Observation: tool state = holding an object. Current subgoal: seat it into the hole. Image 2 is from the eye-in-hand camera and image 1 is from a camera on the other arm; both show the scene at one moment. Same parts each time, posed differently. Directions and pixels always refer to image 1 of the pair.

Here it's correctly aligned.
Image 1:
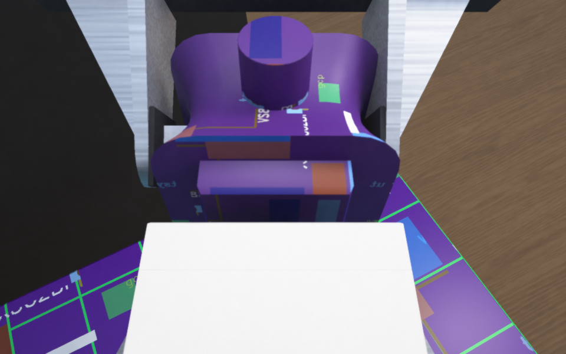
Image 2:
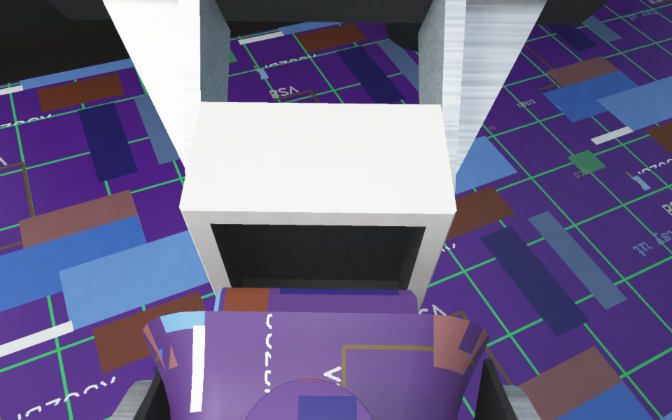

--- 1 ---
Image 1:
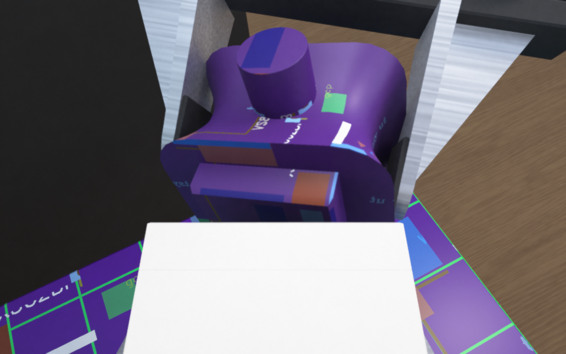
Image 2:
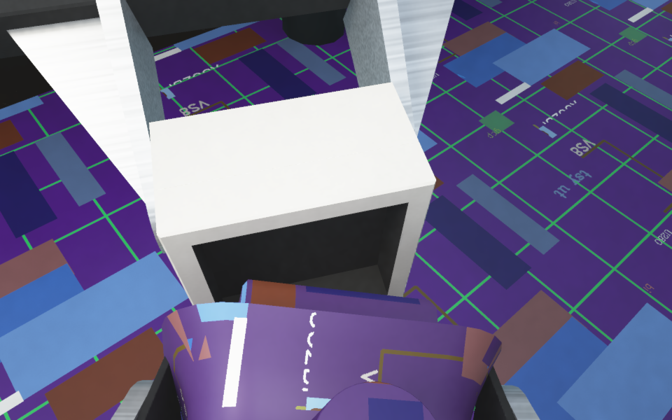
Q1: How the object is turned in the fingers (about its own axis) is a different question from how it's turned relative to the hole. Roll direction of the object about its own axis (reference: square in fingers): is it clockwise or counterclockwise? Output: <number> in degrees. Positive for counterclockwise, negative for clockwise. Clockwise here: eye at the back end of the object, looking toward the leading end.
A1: -13

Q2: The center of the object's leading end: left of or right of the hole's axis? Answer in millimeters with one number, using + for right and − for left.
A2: -1

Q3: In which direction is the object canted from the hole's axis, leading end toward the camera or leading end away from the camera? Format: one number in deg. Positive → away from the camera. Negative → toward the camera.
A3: 0

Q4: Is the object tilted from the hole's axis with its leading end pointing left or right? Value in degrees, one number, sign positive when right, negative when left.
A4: -14
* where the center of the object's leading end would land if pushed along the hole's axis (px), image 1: (272, 275)

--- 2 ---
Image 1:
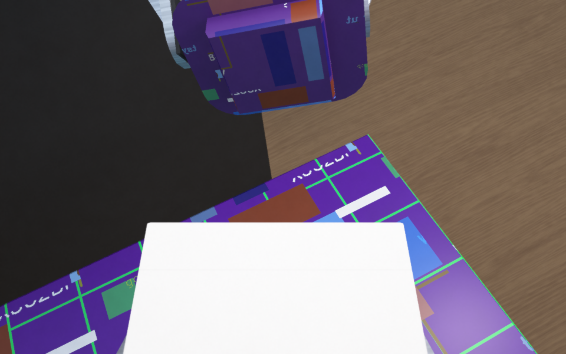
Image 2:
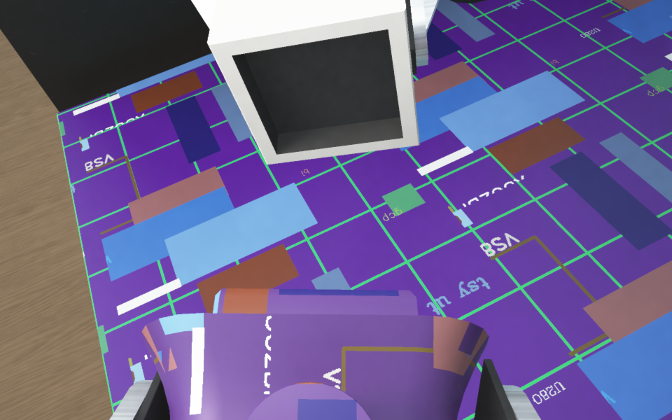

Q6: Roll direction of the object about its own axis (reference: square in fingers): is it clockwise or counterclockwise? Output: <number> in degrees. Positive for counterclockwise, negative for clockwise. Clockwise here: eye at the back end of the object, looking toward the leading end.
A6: 0

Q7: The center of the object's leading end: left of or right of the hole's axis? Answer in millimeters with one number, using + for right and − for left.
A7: 0

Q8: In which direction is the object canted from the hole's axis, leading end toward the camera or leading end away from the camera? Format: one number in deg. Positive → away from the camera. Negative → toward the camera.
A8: 0

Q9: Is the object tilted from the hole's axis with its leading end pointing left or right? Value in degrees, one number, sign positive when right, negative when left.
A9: 0
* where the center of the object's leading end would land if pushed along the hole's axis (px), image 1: (275, 266)

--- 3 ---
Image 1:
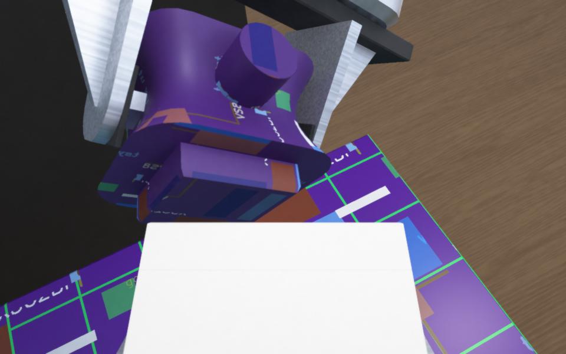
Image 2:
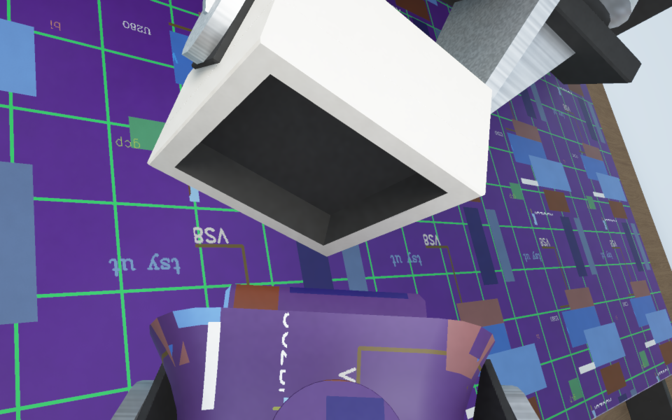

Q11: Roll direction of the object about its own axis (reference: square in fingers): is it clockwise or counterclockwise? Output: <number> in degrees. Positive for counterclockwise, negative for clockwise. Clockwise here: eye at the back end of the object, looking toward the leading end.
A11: -5

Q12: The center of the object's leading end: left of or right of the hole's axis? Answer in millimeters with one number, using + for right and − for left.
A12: -14

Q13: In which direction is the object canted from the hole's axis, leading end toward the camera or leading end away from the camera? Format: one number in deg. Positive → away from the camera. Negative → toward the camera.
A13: 9

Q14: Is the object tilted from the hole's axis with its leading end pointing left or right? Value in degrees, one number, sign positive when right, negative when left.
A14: 7
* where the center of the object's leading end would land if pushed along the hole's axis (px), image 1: (210, 285)

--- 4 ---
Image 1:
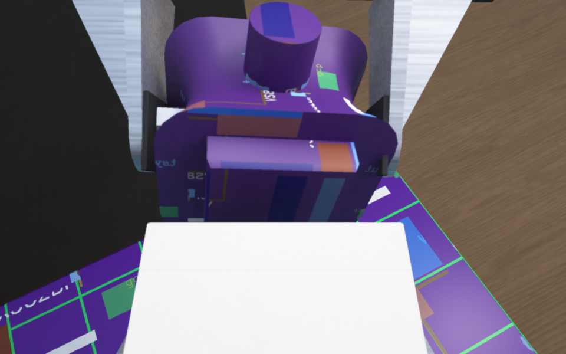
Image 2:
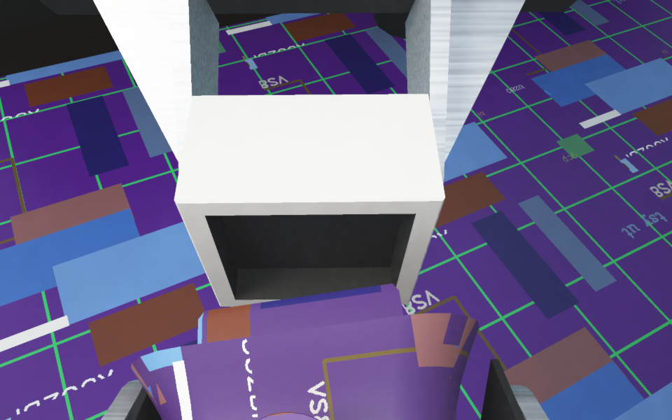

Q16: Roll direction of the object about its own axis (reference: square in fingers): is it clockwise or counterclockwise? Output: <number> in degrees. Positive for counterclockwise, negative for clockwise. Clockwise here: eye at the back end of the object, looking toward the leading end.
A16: 8

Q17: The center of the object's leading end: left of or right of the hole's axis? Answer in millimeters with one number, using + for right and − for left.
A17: 0

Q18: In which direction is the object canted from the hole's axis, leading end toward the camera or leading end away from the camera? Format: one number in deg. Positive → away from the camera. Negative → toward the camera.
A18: -4

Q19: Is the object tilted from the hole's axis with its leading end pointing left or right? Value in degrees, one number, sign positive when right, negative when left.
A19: 5
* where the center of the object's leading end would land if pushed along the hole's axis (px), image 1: (274, 267)

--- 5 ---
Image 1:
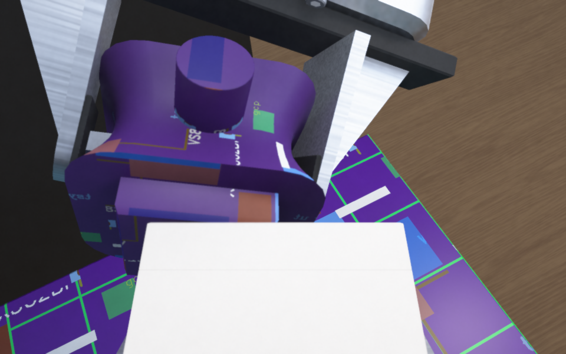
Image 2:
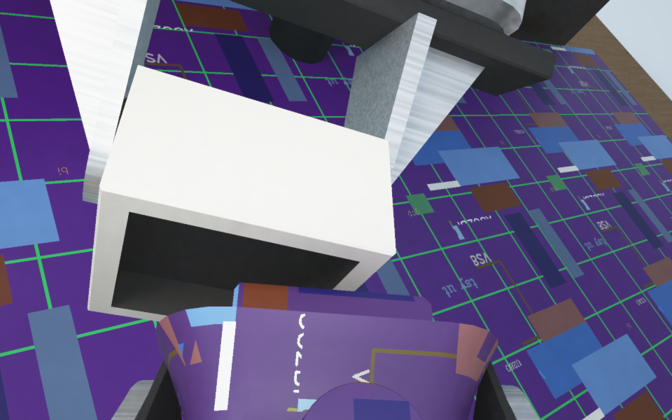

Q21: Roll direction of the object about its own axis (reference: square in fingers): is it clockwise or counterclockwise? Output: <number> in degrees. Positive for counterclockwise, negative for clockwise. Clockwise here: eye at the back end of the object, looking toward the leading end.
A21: -10

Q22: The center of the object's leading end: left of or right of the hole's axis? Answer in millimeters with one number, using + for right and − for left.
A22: -18

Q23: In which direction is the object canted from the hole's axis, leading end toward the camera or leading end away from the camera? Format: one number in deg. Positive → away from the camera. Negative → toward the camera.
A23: 0

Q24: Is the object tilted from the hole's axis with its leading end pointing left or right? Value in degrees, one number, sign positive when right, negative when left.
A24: 1
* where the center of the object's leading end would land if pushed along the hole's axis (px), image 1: (191, 271)
